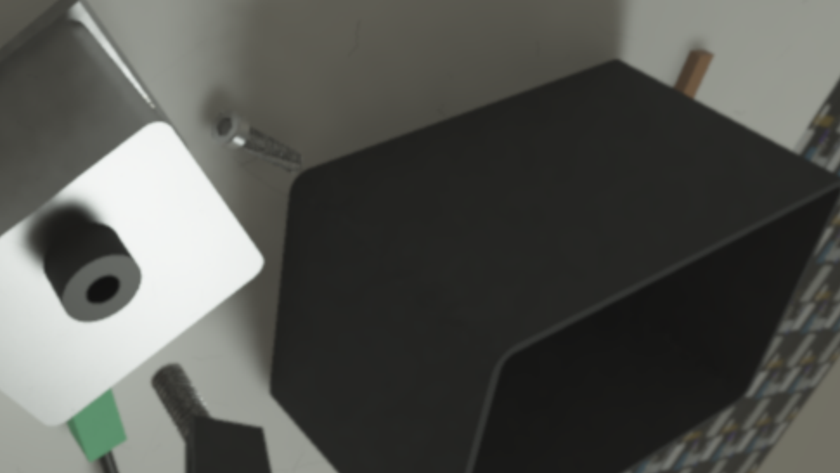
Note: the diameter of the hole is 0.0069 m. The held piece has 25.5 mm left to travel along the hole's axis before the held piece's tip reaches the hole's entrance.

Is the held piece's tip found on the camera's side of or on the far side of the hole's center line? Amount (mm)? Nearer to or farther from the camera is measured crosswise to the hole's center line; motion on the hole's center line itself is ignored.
camera's side, 4 mm
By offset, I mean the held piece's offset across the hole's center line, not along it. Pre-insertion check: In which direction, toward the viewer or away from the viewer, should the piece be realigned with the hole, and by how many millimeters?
Away from the viewer, 4 mm
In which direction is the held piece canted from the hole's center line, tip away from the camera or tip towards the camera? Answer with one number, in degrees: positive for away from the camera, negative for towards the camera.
-1
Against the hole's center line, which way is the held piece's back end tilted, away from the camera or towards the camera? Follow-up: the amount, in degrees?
away, 1 degree
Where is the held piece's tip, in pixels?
(165, 374)
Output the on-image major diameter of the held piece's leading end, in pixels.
36 px
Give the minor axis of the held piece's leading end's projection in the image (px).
20 px
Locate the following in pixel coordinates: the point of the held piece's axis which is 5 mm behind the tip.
(179, 397)
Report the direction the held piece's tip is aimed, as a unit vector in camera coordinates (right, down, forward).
[-0.44, -0.56, 0.70]
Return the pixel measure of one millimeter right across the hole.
5.6
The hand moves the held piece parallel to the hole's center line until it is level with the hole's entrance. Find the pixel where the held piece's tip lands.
(103, 273)
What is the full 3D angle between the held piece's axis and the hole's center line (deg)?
1 degree
